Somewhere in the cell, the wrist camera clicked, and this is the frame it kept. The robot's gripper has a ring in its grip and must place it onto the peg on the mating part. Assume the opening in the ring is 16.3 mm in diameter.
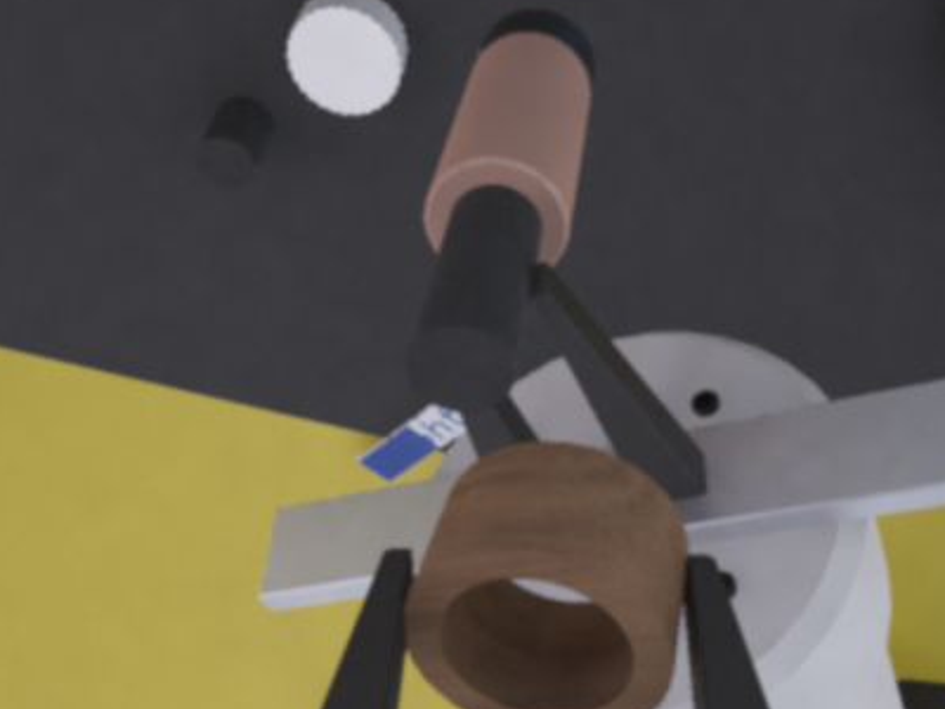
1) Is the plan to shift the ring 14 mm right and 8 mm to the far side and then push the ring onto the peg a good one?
Not yet. That move goes the wrong way. Swing the ring's back end 6 deg right and 4 deg to the far side, pivoting on its leading end. Move the ring 14 mm left and 8 mm to the far side. Then guide it straight on.
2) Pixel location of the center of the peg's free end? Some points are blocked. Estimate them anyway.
(459, 370)
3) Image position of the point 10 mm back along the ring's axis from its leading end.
(543, 617)
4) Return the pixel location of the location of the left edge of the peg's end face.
(404, 360)
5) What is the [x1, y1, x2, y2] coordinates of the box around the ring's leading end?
[445, 439, 687, 625]
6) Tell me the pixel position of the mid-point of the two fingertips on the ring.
(548, 567)
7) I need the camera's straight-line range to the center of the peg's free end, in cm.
12.6 cm
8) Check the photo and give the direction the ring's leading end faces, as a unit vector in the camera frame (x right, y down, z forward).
[0.21, -0.60, 0.77]
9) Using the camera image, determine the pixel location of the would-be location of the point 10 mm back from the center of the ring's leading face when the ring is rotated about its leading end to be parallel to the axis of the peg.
(554, 625)
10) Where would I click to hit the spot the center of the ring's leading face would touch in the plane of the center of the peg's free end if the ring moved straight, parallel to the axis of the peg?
(587, 339)
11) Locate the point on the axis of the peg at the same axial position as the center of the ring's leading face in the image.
(410, 566)
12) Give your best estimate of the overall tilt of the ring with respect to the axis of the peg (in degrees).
7
